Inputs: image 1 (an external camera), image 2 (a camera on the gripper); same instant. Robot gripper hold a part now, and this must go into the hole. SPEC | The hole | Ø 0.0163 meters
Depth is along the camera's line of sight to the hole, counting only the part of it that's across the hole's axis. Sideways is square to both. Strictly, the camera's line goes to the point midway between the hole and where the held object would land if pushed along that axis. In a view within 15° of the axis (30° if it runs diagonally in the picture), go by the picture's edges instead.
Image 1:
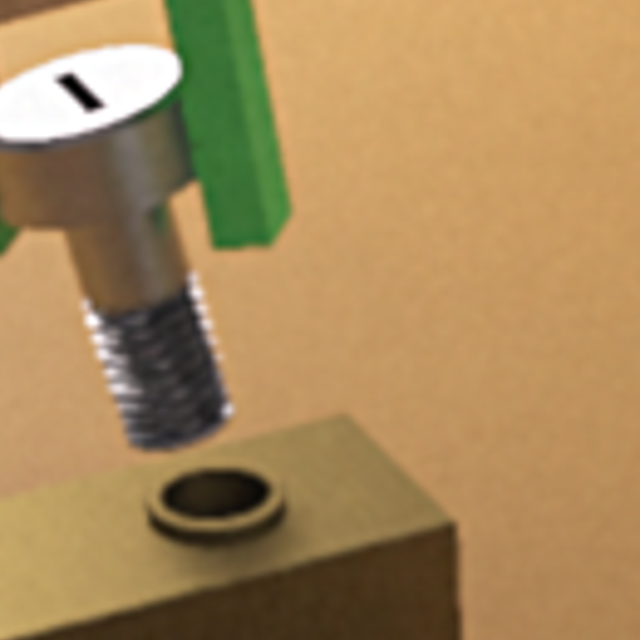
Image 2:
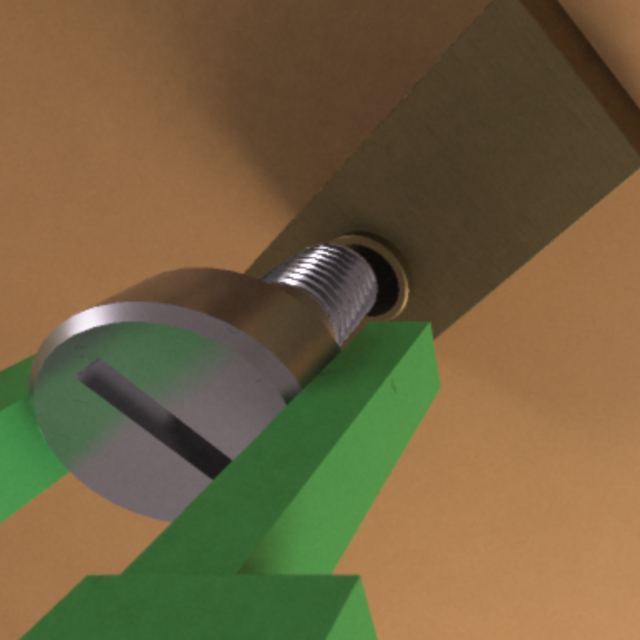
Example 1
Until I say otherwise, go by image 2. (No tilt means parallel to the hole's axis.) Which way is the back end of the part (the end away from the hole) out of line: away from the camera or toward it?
Toward it
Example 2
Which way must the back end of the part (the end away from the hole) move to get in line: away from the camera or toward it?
Away from the camera
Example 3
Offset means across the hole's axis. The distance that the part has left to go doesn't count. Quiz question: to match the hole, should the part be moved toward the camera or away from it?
Away from it
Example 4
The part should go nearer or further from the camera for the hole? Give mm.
Further, 4.8 mm.
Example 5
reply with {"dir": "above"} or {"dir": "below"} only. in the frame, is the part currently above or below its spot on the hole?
{"dir": "above"}
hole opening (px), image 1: [215, 494]
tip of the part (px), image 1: [181, 427]
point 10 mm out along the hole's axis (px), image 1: [211, 432]
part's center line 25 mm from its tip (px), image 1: [133, 269]
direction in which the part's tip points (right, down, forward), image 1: [0.22, 0.89, 0.40]
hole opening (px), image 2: [362, 281]
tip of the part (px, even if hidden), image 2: [335, 281]
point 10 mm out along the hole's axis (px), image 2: [336, 298]
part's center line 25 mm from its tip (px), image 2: [277, 335]
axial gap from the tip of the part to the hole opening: 12.9 mm
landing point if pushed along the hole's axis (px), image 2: [370, 260]
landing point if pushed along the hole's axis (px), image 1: [186, 508]
